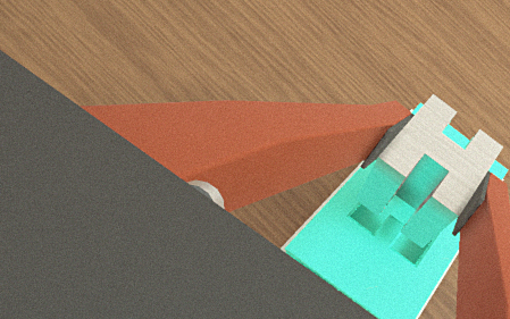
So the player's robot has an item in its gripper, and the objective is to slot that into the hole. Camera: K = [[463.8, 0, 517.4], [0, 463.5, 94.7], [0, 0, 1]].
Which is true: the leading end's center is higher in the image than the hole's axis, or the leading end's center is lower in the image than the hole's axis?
higher

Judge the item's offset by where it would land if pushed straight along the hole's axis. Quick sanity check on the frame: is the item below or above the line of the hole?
Above

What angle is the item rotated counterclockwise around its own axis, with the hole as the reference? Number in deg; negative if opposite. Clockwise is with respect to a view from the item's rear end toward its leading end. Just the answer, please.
1

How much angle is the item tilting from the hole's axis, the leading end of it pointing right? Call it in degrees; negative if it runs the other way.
0

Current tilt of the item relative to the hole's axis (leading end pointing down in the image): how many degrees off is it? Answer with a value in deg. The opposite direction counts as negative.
-2

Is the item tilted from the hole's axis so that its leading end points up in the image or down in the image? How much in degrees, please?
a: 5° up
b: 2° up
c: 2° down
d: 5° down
b

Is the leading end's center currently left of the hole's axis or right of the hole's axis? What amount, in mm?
left, 2 mm

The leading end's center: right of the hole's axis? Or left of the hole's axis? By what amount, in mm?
left, 2 mm

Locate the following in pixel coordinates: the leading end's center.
(412, 192)

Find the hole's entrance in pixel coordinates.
(407, 208)

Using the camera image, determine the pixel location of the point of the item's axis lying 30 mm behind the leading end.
(436, 162)

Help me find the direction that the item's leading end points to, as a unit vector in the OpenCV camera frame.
[-0.44, 0.49, 0.75]

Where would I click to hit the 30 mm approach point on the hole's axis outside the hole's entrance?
(429, 180)

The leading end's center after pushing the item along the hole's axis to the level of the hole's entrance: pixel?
(403, 204)

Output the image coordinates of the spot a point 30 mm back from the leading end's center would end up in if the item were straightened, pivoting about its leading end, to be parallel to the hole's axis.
(437, 160)
